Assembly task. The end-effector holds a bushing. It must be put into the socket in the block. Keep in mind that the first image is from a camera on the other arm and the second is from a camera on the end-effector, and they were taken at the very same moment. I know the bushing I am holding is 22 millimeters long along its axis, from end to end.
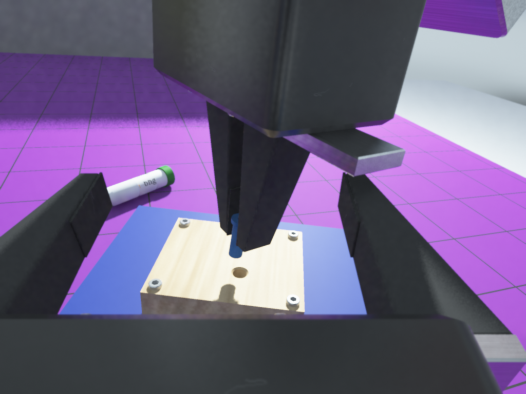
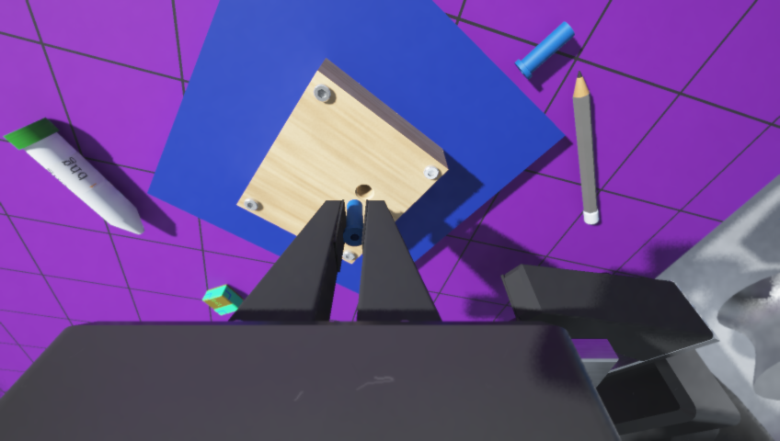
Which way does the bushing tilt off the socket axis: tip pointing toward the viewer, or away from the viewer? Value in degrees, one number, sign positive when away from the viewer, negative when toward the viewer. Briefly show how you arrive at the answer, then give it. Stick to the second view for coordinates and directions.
Tip at x=354, y=205
20 mm back along its center line: x=354, y=233
If it were straight, that would be at x=350, y=235
The difference has a component of 1.9 px toward the viewer
At about 1.86 px/mm, that's 1.9 / 1.86 = 1.0 mm
Its rear end leans asin(1.0 / 20) = 3° that way, so its tip points away from the viewer
=> 3
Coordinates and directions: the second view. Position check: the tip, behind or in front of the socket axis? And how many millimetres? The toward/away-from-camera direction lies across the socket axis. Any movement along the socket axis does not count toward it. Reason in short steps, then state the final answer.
The second view: tip at x=354, y=205, socket at x=364, y=192
The first view: tip at x=235, y=253, socket at x=239, y=272
Let g be the gap along the axis, d the offset away from the second view's camera, and s the offset to the right in the second view
s ≈ -3.7 mm
In the second view it looks 6.6 mm out along the axis: 0.56 g + 0.83 d + 0.02 s = 6.6
In the first view it looks 9.1 mm out along the axis: 0.76 g - 0.27 d - 0.59 s = 9.1
Solving: g = 9.6 mm, d = 1.5 mm
=> behind, 1.5 mm
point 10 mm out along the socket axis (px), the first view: x=241, y=257
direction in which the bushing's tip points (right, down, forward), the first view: [-0.17, 0.84, 0.52]
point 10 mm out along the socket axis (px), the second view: x=363, y=204
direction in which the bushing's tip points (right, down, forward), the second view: [-0.09, -0.59, 0.80]
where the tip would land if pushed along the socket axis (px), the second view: x=356, y=193
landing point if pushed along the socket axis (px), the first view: x=234, y=268
